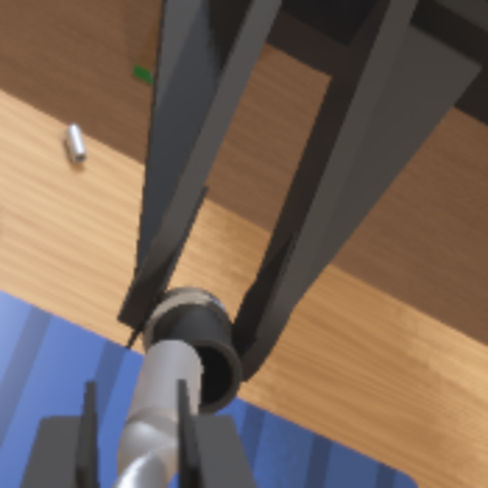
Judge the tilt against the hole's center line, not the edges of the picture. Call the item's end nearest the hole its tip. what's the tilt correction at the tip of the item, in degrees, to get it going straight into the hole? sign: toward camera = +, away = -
+5.5°
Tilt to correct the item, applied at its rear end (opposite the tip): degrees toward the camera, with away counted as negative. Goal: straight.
-5.5°
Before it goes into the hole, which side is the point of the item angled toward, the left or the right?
It's angled toward the right.
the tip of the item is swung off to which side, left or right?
right
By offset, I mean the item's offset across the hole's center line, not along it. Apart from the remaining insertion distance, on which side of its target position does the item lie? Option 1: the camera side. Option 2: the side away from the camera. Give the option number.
1
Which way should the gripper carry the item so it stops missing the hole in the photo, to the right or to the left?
It should carry it to the right.
